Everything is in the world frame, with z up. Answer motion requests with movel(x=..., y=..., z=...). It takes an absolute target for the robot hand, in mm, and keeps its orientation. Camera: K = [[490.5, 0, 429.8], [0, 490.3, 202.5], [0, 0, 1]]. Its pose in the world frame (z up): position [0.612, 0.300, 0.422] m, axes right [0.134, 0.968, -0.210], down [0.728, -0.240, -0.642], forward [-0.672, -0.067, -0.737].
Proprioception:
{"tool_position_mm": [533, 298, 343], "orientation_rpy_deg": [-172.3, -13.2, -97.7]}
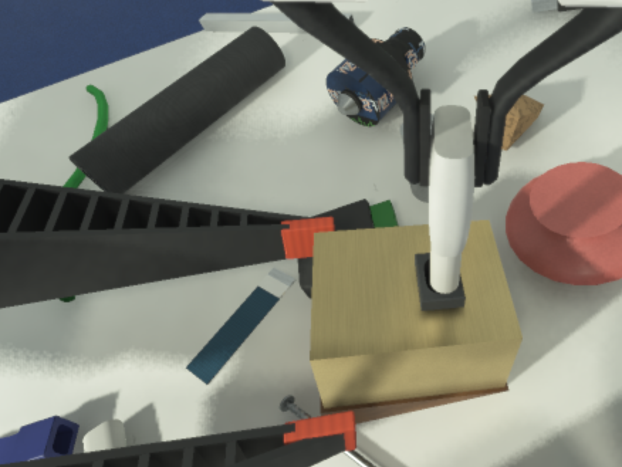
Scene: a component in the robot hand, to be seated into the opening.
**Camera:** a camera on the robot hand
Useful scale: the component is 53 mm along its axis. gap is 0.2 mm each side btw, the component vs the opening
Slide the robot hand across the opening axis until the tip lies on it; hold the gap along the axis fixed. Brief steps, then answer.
Now at [533, 298, 343]
Move by [-1, -1, 0]
x: 533 - 1 = 532
y: 298 - 1 = 297
z: 343 + 0 = 343
So: movel(x=532, y=297, z=343)
